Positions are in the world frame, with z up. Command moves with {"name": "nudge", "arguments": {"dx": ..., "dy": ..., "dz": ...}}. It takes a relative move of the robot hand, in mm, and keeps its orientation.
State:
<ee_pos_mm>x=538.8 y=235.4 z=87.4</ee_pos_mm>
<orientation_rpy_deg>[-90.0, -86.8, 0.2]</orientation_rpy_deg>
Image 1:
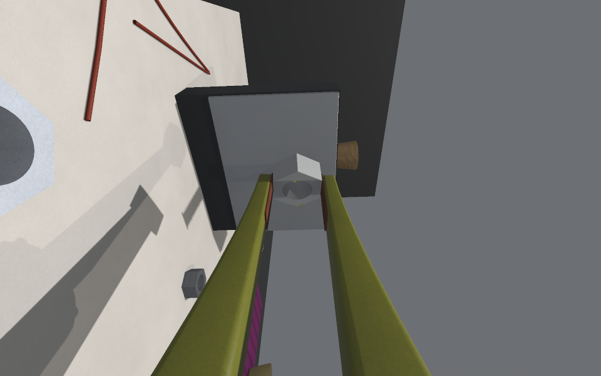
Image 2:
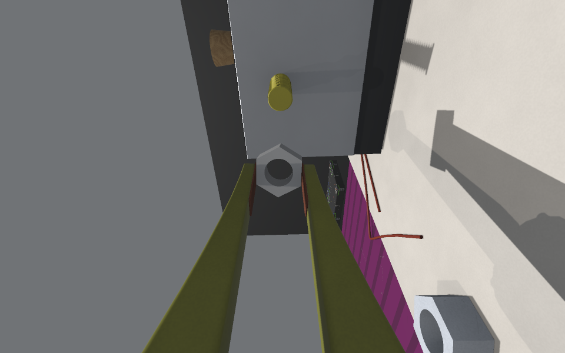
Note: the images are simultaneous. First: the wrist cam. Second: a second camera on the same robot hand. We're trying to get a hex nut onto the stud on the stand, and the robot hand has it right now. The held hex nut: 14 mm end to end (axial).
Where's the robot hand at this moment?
x=538.8 y=235.4 z=87.4
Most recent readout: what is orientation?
[-90.0, -86.8, 0.2]
